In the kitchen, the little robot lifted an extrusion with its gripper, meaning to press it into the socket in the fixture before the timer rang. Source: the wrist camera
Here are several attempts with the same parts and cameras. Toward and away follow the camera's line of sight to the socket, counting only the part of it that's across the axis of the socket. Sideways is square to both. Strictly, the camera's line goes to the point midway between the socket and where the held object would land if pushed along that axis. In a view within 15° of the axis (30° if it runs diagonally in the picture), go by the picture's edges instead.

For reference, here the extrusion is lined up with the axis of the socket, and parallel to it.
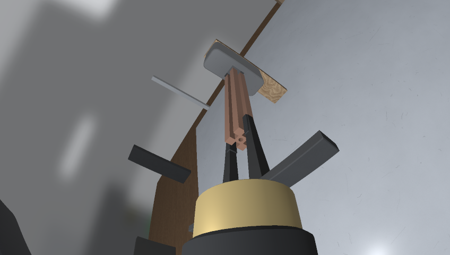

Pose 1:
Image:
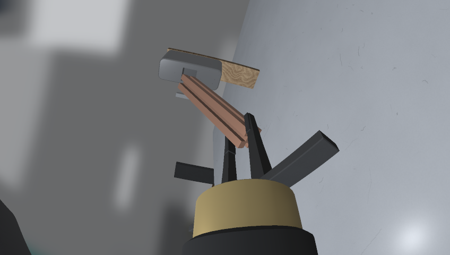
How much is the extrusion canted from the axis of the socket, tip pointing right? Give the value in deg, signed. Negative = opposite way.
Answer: -31
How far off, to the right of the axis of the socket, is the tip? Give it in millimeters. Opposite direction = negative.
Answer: 0.1
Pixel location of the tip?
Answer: [186, 82]
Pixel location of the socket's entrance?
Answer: [188, 75]
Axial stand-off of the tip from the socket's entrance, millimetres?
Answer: Unclear at this size: probably 16 to 46 mm. A closer look would settle it.

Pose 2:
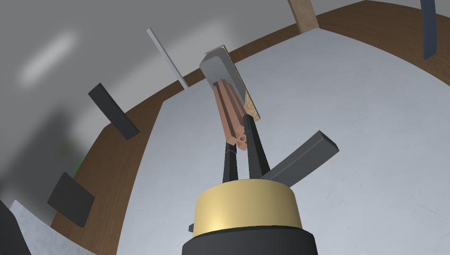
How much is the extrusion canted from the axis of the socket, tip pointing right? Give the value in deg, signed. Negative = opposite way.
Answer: -13
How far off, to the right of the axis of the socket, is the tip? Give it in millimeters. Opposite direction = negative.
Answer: 0.8
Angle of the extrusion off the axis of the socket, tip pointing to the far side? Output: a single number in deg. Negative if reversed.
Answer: 14
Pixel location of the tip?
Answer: [222, 87]
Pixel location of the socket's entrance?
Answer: [221, 86]
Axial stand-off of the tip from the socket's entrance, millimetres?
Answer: Unclear at this size: probably 0 to 28 mm. A closer look would settle it.

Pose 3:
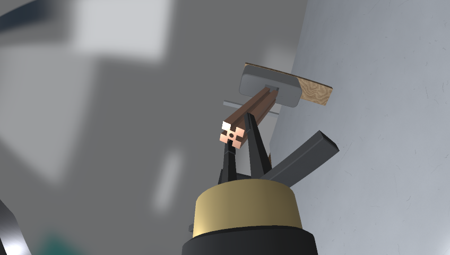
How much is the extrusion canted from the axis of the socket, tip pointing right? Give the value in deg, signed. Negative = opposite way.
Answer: 14
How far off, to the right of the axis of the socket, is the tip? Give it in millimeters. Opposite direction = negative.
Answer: -0.4
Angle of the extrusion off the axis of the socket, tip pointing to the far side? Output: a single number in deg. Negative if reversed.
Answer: 12
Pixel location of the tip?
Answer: [270, 95]
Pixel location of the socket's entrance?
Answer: [270, 92]
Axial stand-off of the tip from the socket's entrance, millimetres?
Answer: Unclear at this size: probably 0 to 30 mm. A closer look would settle it.

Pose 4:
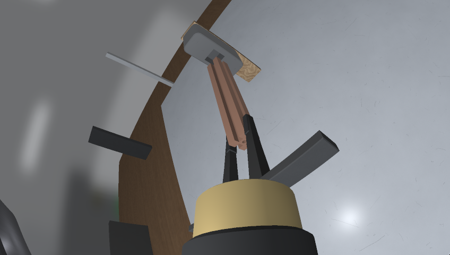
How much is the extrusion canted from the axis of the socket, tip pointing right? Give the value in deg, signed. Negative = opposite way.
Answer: 0
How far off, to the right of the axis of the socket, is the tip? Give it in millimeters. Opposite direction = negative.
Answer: -0.3
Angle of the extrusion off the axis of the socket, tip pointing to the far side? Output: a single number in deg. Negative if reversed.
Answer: 0
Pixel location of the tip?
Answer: [217, 65]
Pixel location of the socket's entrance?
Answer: [214, 57]
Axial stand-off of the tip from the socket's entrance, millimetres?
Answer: Unclear at this size: probably 15 to 44 mm. A closer look would settle it.

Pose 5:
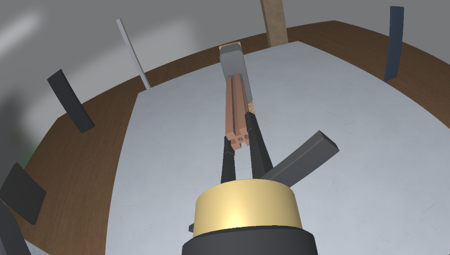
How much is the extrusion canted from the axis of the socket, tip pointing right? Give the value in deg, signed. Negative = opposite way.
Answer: 0
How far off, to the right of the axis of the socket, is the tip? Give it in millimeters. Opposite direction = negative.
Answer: -1.5
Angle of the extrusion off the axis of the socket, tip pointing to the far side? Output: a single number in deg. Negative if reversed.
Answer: 3
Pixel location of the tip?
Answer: [235, 80]
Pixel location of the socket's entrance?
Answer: [236, 80]
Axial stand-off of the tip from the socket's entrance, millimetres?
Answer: Unclear at this size: probably 9 to 40 mm. A closer look would settle it.

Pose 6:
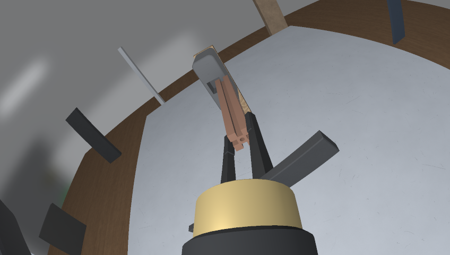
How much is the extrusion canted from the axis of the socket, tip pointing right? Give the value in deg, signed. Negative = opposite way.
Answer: -5
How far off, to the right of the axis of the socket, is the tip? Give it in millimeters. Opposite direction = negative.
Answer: 11.4
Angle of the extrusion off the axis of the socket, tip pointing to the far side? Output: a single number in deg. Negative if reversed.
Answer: 4
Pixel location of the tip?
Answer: [223, 83]
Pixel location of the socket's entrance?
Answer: [216, 85]
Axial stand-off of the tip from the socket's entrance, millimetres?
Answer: Unclear at this size: probably 0 to 26 mm. A closer look would settle it.
